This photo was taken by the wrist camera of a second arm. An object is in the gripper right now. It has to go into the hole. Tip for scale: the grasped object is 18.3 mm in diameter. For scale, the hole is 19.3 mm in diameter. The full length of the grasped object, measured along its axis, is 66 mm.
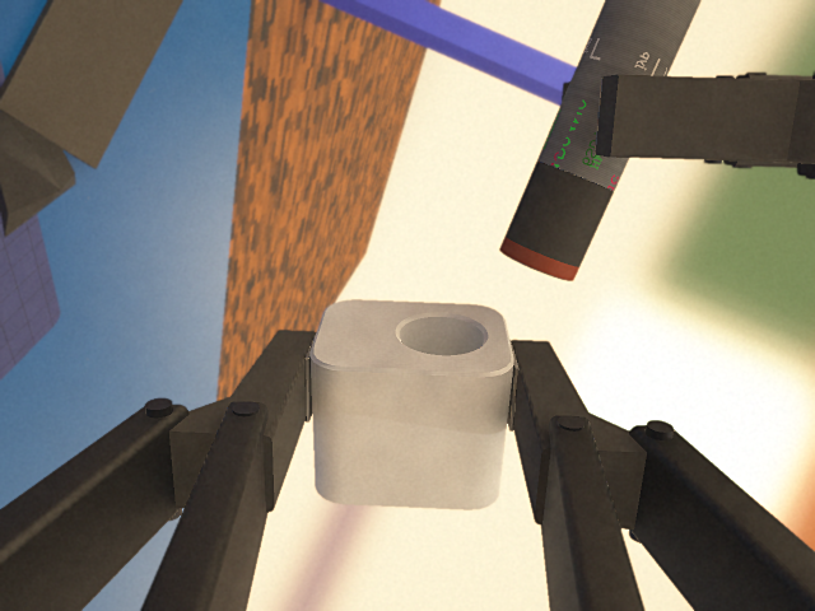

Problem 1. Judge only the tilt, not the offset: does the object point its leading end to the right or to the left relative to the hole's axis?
left
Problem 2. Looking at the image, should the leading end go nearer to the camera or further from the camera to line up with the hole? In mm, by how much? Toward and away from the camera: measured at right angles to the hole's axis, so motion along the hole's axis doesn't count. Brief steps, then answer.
Leading end at [535, 266], hole at [441, 332]
Gap along the axis ≈ 13.5 mm
Pushed straight in, it lands at [529, 319]
Its miss has a component of 21.1 px further from the camera
Scale that way ≈ 1.95 px/mm
Offset = 21.1 / 1.95 = 10.8 mm
=> nearer, 10.8 mm
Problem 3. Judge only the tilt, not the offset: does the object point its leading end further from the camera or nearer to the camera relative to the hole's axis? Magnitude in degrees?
nearer, 14°
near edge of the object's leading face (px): [540, 273]
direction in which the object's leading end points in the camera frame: [-0.36, 0.90, 0.23]
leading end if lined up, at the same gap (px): [444, 277]
